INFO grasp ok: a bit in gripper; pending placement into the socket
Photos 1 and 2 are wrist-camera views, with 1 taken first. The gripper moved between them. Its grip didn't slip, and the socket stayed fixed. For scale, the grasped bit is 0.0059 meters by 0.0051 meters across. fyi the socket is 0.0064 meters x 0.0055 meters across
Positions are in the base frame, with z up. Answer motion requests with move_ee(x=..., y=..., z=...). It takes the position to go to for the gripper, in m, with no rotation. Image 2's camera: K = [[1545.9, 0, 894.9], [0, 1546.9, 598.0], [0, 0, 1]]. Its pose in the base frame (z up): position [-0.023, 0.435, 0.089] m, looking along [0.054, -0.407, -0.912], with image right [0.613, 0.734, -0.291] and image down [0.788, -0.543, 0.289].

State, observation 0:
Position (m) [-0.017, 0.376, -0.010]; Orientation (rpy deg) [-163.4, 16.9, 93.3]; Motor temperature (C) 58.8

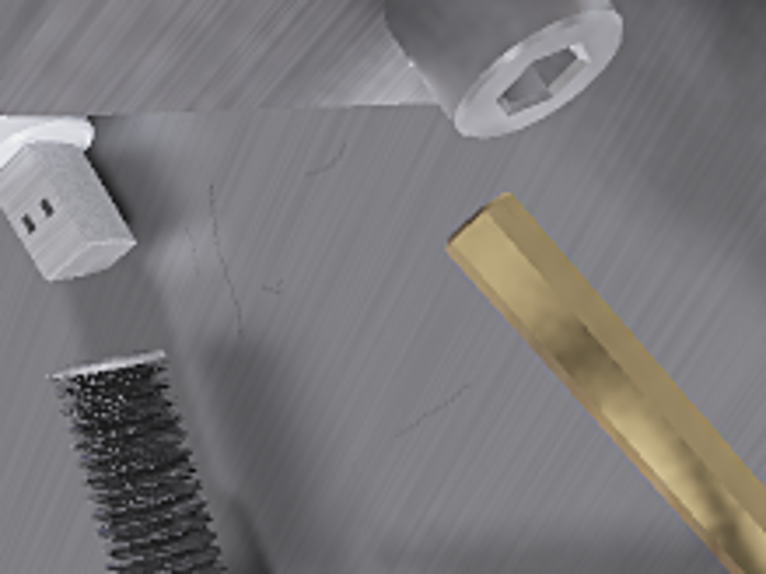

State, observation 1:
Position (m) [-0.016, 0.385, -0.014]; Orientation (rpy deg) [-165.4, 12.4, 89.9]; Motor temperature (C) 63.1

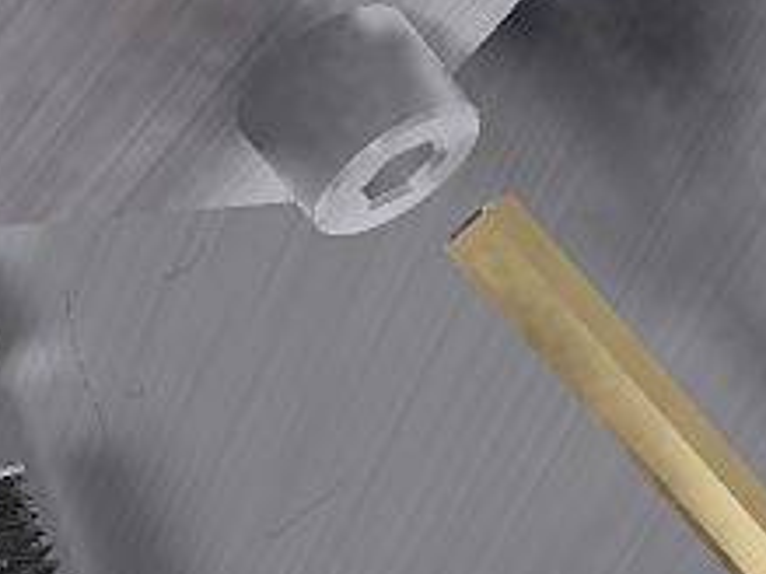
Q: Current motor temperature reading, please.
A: 63.1 C
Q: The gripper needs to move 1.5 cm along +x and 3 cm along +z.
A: move_ee(x=-0.001, y=0.385, z=0.016)
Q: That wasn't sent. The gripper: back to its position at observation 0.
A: move_ee(x=-0.017, y=0.376, z=-0.010)
